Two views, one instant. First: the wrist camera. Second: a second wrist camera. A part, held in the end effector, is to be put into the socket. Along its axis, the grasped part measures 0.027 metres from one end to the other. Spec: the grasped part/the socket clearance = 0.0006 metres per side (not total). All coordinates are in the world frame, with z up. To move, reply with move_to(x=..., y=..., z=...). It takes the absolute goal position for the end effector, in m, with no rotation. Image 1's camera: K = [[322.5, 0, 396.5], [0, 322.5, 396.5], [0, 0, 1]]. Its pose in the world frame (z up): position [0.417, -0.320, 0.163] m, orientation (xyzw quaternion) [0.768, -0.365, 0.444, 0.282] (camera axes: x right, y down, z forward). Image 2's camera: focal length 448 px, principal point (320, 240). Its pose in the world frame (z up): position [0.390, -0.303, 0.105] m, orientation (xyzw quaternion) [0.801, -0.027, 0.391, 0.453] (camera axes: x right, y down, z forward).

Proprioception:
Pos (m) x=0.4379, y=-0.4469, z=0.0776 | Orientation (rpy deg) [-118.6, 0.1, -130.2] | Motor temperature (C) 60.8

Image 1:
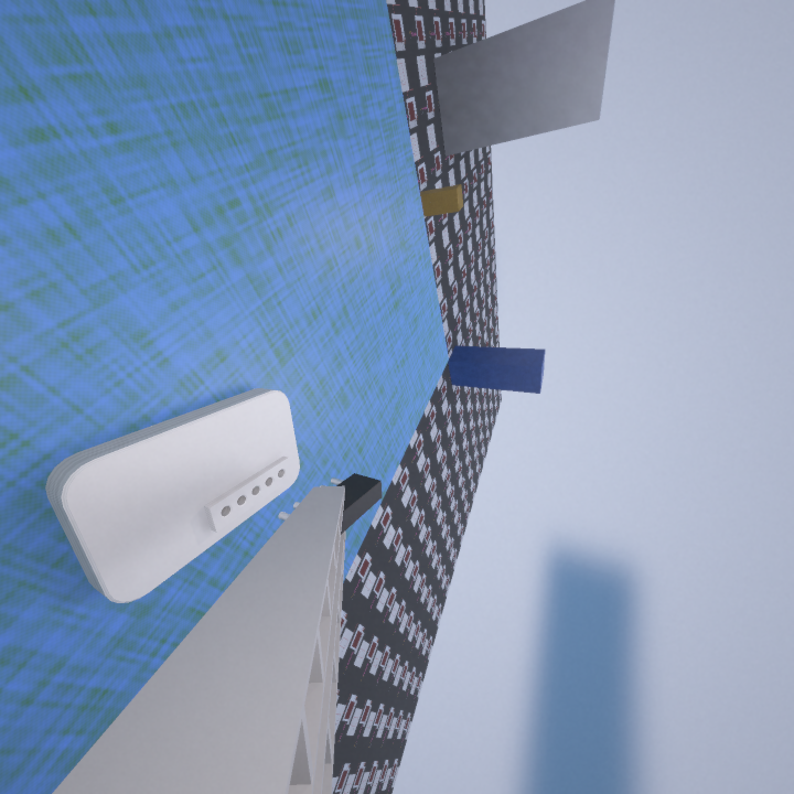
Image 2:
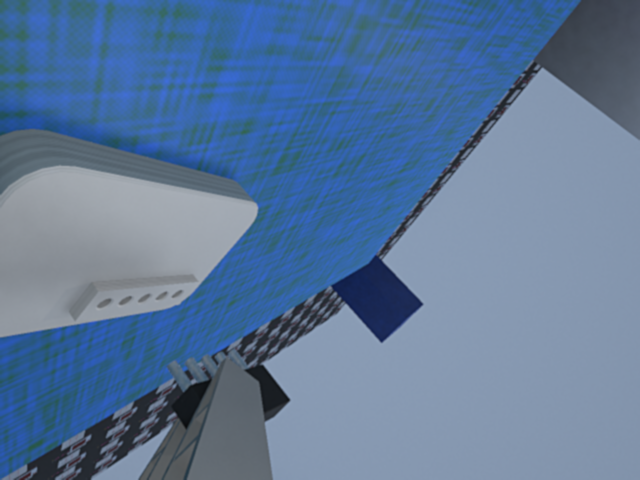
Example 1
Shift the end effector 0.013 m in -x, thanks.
move_to(x=0.4249, y=-0.4469, z=0.0776)
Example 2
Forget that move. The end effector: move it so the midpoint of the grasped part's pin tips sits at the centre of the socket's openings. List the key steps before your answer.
Now at x=0.4379, y=-0.4469, z=0.0776
Move by x=-0.0058, y=0.0045, z=-0.0265
x: 0.4379 - 0.0058 = 0.4321
y: -0.4469 + 0.0045 = -0.4424
z: 0.0776 - 0.0265 = 0.0511
Answer: move_to(x=0.4321, y=-0.4424, z=0.0511)
